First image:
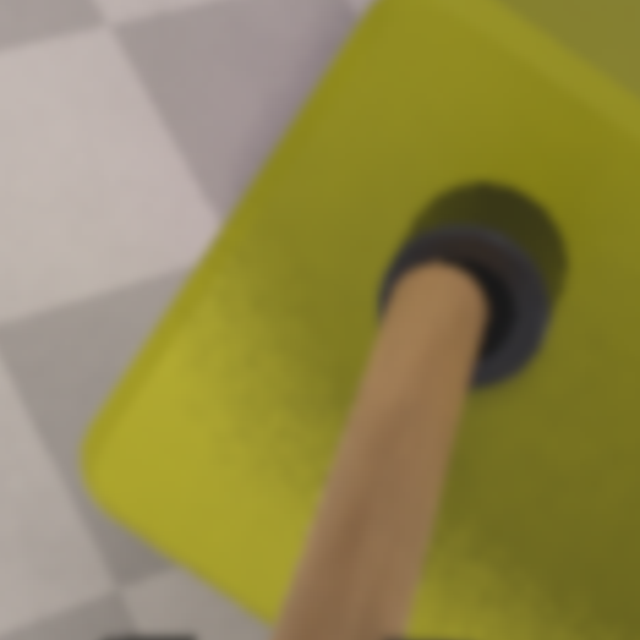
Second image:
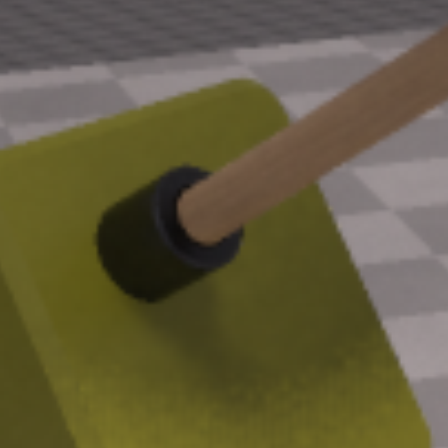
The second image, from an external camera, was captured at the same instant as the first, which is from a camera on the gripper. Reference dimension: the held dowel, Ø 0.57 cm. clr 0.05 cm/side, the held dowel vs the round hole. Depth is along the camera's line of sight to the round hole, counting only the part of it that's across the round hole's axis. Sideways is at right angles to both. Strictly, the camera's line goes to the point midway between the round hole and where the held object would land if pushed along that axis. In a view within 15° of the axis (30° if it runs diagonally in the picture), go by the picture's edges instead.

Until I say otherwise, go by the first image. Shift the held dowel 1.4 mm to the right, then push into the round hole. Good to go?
No. Tilt the held dowel's back end 3° to the left, pivoting on its tip. Then make that move, and push it straight in.

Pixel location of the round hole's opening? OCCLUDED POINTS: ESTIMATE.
[462, 311]

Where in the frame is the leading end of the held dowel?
[437, 309]

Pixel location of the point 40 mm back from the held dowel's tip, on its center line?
[352, 590]

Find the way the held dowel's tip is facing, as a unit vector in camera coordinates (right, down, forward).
[0.15, -0.30, 0.94]

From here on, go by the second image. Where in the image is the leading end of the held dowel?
[200, 217]

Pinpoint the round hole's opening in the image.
[200, 215]

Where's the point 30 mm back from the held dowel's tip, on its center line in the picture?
[402, 91]

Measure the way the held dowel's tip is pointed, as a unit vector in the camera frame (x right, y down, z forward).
[-0.62, 0.46, 0.64]

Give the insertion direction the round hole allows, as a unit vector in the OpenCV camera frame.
[-0.60, 0.42, 0.68]

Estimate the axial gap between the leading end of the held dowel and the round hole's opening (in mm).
1.3 mm

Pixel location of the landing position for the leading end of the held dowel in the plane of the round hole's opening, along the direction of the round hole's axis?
[191, 222]

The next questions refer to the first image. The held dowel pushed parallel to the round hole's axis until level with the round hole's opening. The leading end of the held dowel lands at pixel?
[441, 302]
